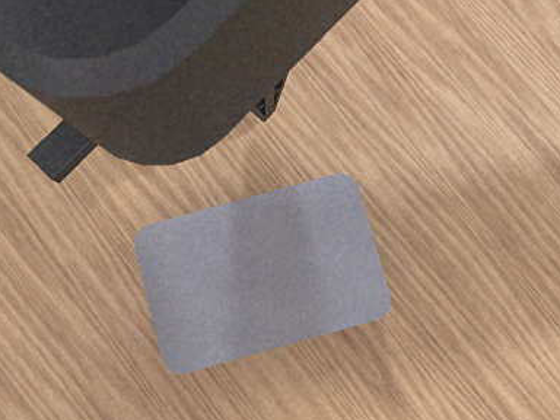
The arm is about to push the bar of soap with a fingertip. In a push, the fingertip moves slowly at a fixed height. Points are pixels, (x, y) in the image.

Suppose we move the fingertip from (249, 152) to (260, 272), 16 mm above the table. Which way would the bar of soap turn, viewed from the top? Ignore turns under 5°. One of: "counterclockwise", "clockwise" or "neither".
neither
